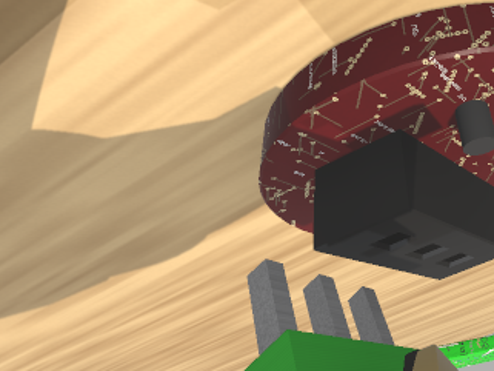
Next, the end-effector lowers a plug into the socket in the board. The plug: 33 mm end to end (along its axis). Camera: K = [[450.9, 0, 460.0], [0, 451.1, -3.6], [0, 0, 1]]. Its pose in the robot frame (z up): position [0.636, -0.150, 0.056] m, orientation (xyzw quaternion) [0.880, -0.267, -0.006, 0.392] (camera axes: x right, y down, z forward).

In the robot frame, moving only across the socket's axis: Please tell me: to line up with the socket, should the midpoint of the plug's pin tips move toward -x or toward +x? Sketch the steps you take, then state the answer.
Move to the right ≈ 20.3 mm, along [0.82, -0.58, 0.00]
Move further from the camera ≈ 13.8 mm, along [-0.58, -0.82, 0.00]
x: 20.3 × 0.82 + 13.8 × -0.58 = 8.6 mm
Answer: +x
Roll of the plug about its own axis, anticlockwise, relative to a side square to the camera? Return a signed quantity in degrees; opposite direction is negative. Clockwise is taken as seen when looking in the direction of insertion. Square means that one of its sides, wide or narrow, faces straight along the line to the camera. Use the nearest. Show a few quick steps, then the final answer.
Across its leading end, its midline runs from (309, 291) to (326, 275)
Square to the camera, that would run from (307, 289) to (328, 278)
So it's rolled about 33° anticlockwise
Answer: 33
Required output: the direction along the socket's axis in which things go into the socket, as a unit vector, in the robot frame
[0.00, 0.00, -1.00]
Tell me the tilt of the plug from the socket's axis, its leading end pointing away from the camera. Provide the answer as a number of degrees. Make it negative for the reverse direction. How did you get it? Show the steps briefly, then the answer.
If it were straight, the plug would be seen about 75° from end-on
It's seen about 60° from end-on
Its tail end leans 75 - 60 = 15° nearer to the camera, so its leading end points further from the camera
Answer: 15
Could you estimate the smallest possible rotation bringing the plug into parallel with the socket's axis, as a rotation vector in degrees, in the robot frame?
[2, -22, 0]
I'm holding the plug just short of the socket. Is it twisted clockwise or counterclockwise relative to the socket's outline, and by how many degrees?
Clockwise, 2 degrees.
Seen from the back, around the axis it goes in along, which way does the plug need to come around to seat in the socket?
Counterclockwise
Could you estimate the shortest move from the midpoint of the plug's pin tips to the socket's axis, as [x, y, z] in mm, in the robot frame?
[8.6, -23.0, 0.0]
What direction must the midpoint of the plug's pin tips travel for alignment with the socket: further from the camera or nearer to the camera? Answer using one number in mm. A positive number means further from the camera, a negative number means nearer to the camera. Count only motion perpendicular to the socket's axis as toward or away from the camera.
13.8
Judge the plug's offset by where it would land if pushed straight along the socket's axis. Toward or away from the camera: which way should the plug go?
Away from the camera
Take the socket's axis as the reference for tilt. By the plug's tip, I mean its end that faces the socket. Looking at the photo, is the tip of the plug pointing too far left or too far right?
It's pointing too far left.
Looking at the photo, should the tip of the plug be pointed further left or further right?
It should be pointed further right.
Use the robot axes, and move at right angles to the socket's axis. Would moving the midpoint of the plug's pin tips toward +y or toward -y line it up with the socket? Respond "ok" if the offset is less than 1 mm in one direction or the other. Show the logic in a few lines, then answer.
Move to the right ≈ 20.3 mm, along [0.82, -0.58, 0.00]
Move further from the camera ≈ 13.8 mm, along [-0.58, -0.82, 0.00]
y: 20.3 × -0.58 + 13.8 × -0.82 = -23.1 mm
Answer: -y
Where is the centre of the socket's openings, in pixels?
(427, 252)
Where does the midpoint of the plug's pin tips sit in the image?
(318, 283)
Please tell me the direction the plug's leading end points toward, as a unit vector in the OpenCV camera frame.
[-0.49, -0.45, 0.75]
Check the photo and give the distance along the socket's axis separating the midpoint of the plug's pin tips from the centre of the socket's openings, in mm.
5.6
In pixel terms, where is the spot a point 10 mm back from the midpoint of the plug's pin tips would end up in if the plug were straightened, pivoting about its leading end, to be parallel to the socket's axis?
(316, 357)
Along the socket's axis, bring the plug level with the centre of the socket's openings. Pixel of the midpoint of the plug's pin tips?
(318, 247)
